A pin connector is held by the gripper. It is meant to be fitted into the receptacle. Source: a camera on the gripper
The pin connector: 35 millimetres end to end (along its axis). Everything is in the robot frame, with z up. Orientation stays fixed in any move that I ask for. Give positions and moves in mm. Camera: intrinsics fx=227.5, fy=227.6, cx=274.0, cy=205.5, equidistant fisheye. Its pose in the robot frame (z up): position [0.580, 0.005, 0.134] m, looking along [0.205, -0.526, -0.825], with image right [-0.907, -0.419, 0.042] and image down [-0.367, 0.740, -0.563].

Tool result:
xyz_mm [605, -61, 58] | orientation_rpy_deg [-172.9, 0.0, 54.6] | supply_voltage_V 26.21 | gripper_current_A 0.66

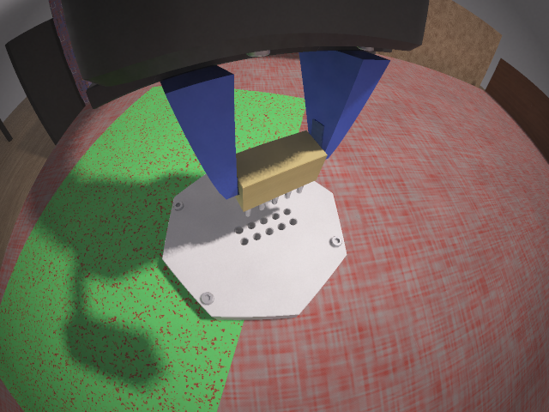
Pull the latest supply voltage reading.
26.21 V
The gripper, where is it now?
[605, -61, 58]
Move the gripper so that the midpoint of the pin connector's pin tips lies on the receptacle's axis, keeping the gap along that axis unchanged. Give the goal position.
[604, -53, 58]
